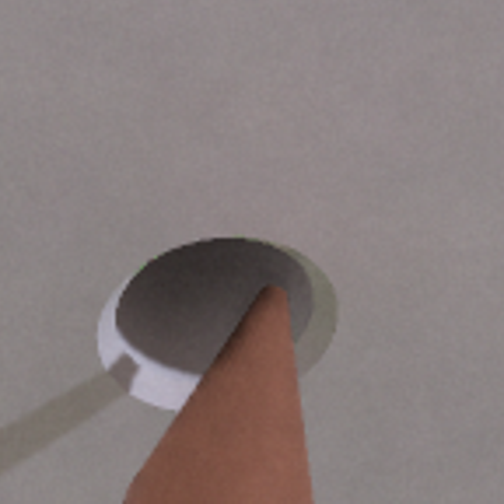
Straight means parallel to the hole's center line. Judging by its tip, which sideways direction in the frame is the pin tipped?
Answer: Right

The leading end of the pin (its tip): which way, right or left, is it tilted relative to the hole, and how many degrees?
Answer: Right, 20.7°

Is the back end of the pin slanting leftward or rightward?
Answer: It slants leftward.

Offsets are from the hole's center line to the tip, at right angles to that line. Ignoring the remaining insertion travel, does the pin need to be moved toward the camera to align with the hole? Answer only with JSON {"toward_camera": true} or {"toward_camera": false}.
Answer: {"toward_camera": false}

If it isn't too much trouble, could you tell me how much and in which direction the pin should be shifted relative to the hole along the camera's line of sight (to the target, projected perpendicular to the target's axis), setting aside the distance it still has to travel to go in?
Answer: 1 mm away from the camera

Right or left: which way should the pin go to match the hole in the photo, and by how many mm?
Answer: Left, 2 mm

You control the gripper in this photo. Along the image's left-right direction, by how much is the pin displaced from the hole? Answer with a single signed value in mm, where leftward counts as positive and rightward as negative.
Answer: -2 mm
